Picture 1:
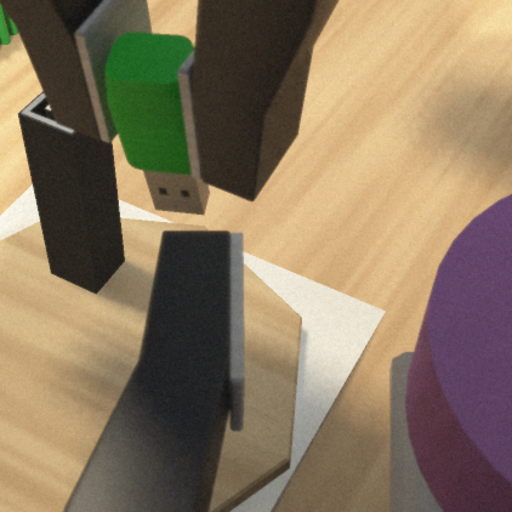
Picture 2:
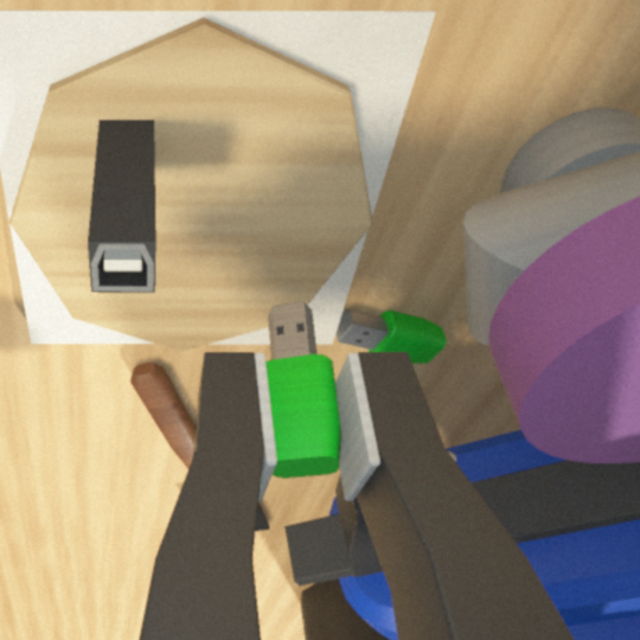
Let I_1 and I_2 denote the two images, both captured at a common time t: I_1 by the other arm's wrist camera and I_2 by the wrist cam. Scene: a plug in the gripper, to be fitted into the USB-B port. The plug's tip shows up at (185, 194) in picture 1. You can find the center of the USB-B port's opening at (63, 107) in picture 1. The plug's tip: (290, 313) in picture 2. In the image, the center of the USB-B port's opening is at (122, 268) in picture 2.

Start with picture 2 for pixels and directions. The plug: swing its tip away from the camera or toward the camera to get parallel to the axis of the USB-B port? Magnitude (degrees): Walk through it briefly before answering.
If it were straight, the plug would be seen about 43° from end-on
It's seen about 56° from end-on
Its back end leans 56 - 43 = 13° away from the camera, so its tip points toward the camera
Answer: 13 degrees away
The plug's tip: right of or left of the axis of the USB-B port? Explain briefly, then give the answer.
Tip at (290, 313), USB-B port at (122, 268)
Gap along the axis ≈ 1.2 mm
Pushed straight in, it lands at (289, 309)
Its miss has a component of 162.0 px right
Scale that way ≈ 5.59 px/mm
Offset = 162.0 / 5.59 = 29.0 mm
Answer: Right
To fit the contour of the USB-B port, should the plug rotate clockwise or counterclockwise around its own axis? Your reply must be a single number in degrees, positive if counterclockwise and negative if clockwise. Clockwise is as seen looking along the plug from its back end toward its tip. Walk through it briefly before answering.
Across its tip, its midline runs from (268, 317) to (312, 310)
Matched to the USB-B port, that would run from (268, 313) to (311, 314)
So it's rolled about 17° counterclockwise
Answer: -17
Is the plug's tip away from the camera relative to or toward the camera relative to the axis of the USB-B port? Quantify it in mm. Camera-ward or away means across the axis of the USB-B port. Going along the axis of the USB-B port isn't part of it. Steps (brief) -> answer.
Picture 2: tip at (290, 313), USB-B port at (122, 268)
Picture 1: tip at (185, 194), USB-B port at (63, 107)
Let g be the gap along the axis, d the offset away from picture 2's camera, and s the offset to the right in picture 2
s ≈ 29.0 mm
In picture 2 it looks 6.9 mm out along the axis: 0.62 g + 0.77 d - 0.16 s = 6.9
In picture 1 it looks -15.7 mm out along the axis: 0.79 g - 0.51 d - 0.33 s = -15.7
Solving: g = 1.3 mm, d = 14.0 mm
Answer: 14.0 mm away
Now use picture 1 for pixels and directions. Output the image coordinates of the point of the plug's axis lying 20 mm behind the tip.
(163, 111)
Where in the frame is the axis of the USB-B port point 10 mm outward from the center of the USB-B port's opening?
(55, 59)
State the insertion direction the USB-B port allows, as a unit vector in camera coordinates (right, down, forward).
[-0.02, 0.63, 0.78]
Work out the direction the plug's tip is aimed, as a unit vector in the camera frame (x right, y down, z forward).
[0.11, 0.47, 0.88]
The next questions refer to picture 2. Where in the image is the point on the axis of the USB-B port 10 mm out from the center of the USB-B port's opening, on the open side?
(121, 306)
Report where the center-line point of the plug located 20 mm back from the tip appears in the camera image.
(298, 410)
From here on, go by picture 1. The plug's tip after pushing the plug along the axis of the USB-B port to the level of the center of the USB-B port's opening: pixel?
(185, 200)
